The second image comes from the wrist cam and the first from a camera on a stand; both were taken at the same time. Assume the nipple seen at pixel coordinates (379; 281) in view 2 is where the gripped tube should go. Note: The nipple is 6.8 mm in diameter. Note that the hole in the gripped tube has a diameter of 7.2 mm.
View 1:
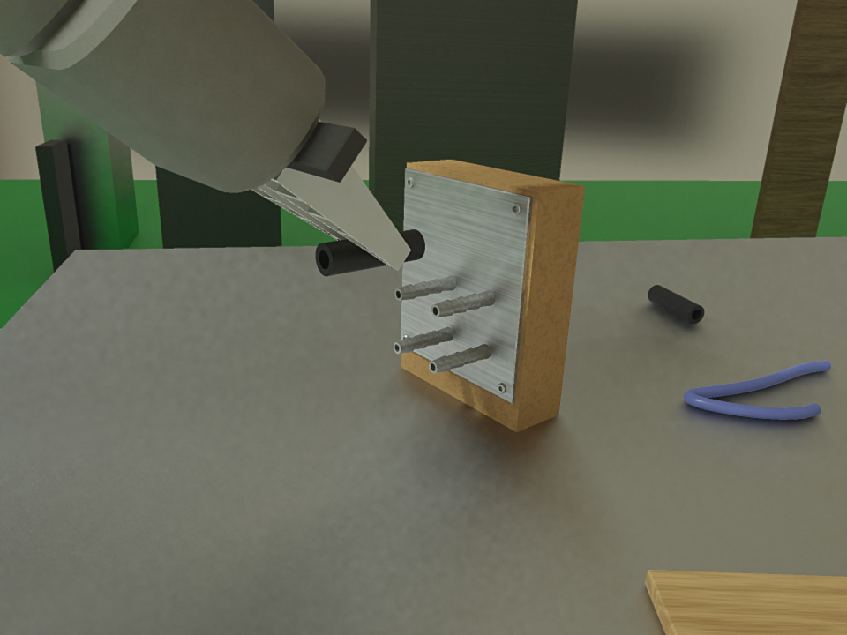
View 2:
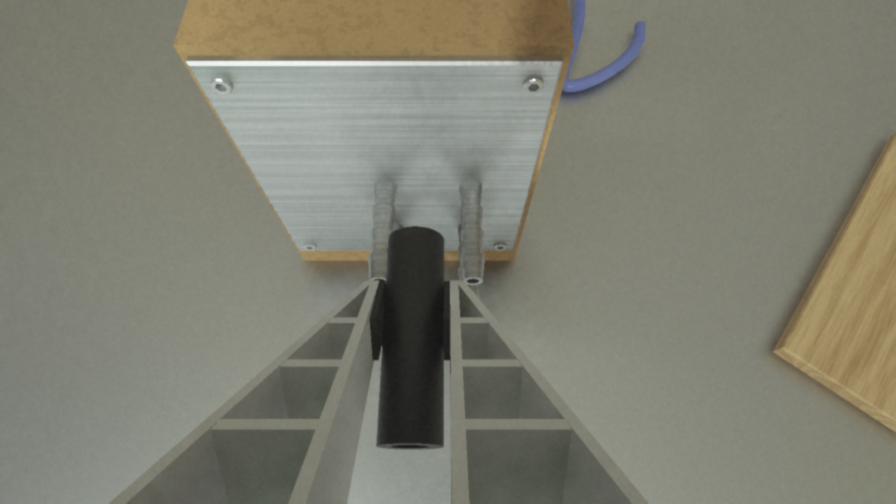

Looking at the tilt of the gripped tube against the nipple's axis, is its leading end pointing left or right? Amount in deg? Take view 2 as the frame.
0 degrees
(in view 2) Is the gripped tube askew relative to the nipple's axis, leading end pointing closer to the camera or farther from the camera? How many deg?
0 degrees
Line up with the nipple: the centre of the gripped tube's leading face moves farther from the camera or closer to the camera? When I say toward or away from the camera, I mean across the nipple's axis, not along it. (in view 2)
farther
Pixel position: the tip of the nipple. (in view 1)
(398, 294)
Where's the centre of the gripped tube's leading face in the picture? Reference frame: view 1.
(416, 244)
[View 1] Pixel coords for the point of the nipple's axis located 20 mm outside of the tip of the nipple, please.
(359, 302)
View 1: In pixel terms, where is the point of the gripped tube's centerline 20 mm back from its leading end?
(375, 251)
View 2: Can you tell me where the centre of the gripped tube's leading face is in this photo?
(416, 239)
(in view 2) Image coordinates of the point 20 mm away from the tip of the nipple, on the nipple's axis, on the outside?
(374, 355)
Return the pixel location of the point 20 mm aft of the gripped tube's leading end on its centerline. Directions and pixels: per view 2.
(413, 326)
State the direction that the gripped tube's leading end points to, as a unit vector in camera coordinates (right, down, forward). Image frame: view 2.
[0.00, -0.90, 0.44]
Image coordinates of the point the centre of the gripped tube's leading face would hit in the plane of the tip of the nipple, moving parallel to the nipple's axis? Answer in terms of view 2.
(416, 238)
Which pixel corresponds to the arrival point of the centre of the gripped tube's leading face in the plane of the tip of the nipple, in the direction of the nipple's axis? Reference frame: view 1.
(416, 244)
